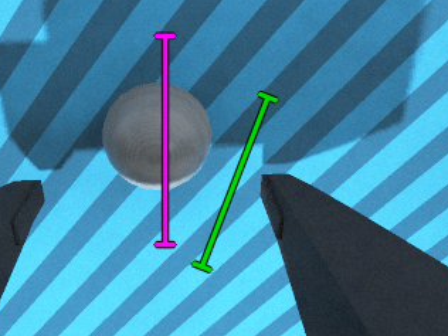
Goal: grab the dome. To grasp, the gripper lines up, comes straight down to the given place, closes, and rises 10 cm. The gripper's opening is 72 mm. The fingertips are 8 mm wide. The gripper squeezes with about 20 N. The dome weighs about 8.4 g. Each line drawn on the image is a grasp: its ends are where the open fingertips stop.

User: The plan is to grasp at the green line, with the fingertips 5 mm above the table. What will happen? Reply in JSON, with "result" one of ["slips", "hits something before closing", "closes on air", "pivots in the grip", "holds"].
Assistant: {"result": "closes on air"}
